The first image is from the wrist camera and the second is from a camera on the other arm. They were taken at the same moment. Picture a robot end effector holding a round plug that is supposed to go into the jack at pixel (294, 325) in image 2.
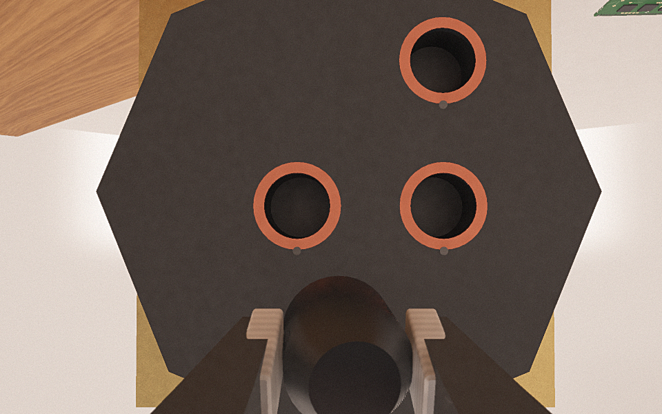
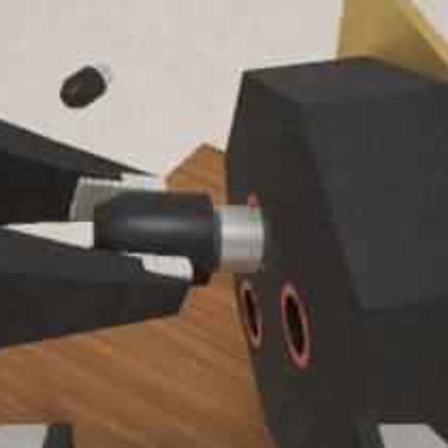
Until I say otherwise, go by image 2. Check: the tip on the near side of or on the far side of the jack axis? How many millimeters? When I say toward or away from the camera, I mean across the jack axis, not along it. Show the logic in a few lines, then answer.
Tip at [264, 240], jack at [294, 325]
Gap along the axis ≈ 6.9 mm
Pushed straight in, it lands at [292, 235]
Its miss has a component of 13.3 px to the near side
Scale that way ≈ 1.1 px/mm
Offset = 13.3 / 1.1 = 12.1 mm
Answer: near side, 12.1 mm
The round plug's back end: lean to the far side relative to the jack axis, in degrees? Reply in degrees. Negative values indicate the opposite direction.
-2
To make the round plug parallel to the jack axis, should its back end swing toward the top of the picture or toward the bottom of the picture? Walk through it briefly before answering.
Tip at [264, 240]
30 mm back along its center line: [135, 238]
If it were straight, that would be at [137, 260]
The difference has a component of 21.5 px toward the top of the picture
At about 4.41 px/mm, that's 21.5 / 4.41 = 4.9 mm
Its back end leans asin(4.9 / 30) = 9° that way, so its tip points toward the bottom of the picture
Answer: down
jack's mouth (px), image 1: [297, 205]
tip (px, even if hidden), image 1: [330, 308]
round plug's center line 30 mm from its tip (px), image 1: [347, 361]
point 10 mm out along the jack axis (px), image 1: [294, 204]
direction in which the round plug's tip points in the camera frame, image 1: [-0.10, -0.11, 0.99]
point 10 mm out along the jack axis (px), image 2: [255, 332]
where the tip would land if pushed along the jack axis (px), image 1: [330, 303]
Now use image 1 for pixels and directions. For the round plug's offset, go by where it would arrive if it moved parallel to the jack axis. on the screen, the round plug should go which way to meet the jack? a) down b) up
b
